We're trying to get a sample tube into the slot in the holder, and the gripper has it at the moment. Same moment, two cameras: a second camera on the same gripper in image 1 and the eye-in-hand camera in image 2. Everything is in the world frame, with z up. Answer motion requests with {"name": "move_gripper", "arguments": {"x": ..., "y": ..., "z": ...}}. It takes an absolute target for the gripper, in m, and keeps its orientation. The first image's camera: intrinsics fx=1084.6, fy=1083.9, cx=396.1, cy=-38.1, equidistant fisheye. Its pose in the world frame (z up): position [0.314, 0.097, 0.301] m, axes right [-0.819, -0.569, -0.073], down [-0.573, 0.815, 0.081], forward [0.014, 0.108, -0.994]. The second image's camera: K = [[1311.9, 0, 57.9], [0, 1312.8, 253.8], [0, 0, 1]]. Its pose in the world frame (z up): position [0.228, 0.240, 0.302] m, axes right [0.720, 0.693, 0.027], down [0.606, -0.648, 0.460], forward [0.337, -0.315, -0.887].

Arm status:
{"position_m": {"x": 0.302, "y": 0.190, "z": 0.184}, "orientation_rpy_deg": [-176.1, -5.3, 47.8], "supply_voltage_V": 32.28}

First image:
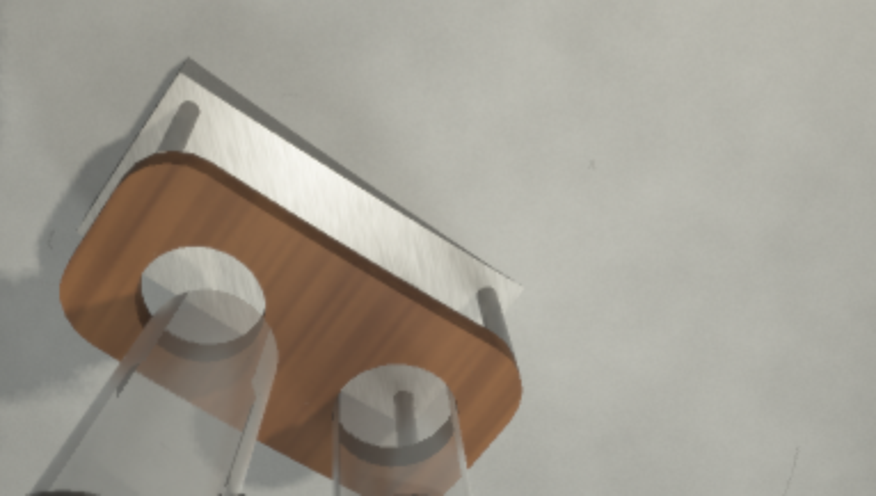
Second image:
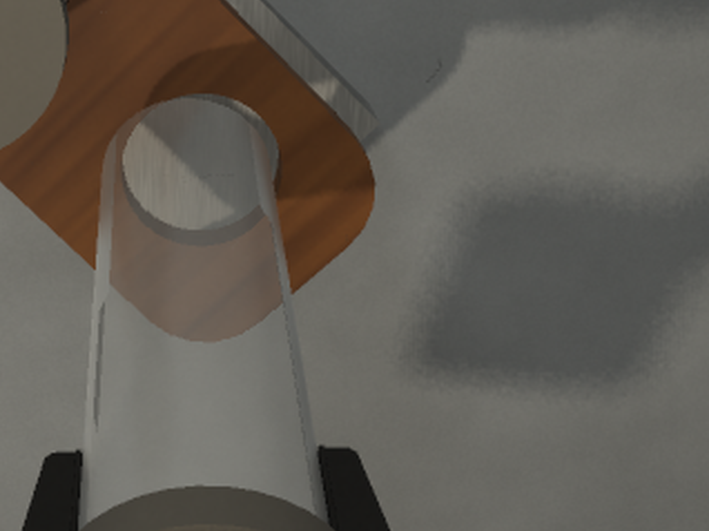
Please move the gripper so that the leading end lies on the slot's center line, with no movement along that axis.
{"name": "move_gripper", "arguments": {"x": 0.307, "y": 0.189, "z": 0.185}}

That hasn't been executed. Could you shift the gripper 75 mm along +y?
{"name": "move_gripper", "arguments": {"x": 0.302, "y": 0.265, "z": 0.184}}

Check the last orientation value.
[-176.1, -5.3, 47.8]
